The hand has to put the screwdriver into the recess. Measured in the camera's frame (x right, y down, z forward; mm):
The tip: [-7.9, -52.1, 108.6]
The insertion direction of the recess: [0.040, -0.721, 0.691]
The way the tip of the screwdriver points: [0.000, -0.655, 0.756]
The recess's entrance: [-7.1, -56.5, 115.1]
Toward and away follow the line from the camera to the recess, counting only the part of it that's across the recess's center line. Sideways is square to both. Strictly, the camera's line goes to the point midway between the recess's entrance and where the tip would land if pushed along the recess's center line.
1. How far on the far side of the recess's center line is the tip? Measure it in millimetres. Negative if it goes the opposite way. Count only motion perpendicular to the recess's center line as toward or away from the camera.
-1.5
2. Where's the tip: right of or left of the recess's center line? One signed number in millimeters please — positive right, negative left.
-0.9
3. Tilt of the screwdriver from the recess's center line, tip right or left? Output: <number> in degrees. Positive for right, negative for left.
-0.8
